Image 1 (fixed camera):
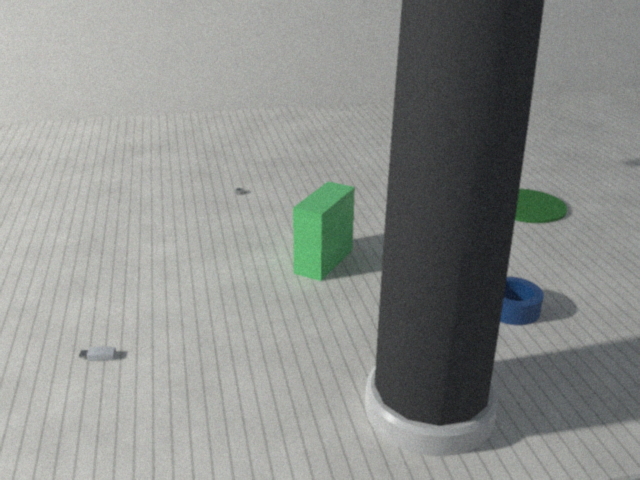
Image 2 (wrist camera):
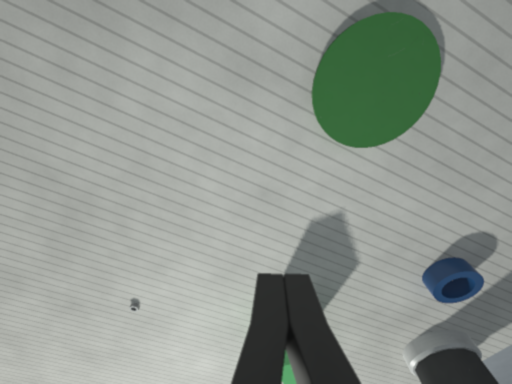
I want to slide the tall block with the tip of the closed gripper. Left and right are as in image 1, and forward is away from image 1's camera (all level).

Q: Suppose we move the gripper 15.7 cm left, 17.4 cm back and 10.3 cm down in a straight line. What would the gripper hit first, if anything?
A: The tall block
